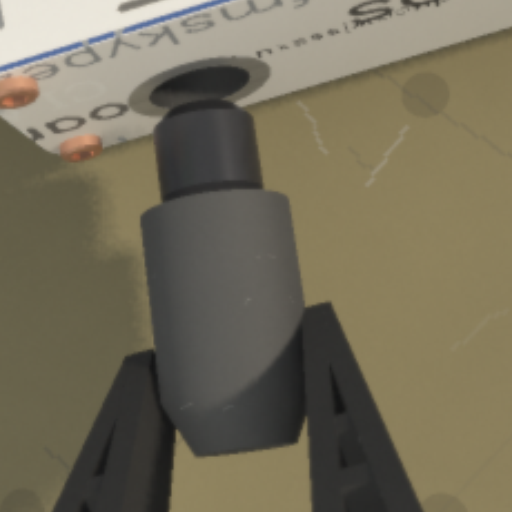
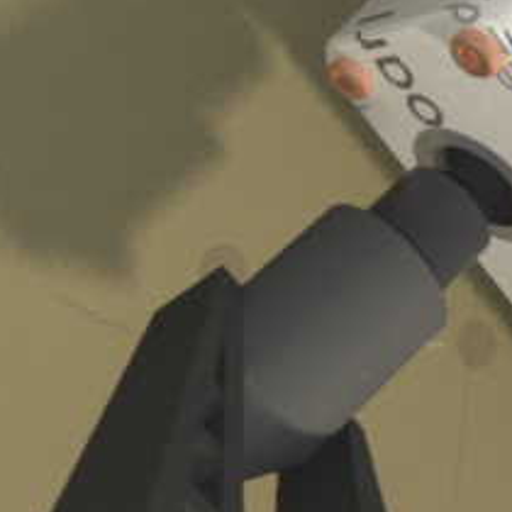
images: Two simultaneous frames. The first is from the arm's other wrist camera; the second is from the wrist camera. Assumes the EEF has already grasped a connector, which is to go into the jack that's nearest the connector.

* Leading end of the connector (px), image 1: (201, 111)
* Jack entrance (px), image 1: (199, 87)
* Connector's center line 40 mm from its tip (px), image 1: (240, 407)
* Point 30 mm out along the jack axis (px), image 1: (251, 298)
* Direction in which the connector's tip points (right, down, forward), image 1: [-0.13, -0.95, 0.29]
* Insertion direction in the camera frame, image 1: [-0.22, -0.92, 0.31]
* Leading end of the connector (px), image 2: (457, 200)
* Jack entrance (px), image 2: (477, 186)
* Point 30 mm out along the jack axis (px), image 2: (332, 356)
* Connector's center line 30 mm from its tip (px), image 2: (294, 352)
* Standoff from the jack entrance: 3.2 mm
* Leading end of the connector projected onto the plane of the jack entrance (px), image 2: (472, 183)
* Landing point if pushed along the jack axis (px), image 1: (196, 90)
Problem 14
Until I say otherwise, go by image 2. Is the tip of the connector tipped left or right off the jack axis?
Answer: Right
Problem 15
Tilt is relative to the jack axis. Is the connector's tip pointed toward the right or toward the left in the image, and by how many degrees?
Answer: Toward the right, 5°
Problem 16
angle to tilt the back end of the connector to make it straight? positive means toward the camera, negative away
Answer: -2°
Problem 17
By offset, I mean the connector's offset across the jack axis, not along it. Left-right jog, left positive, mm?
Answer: -0.8 mm
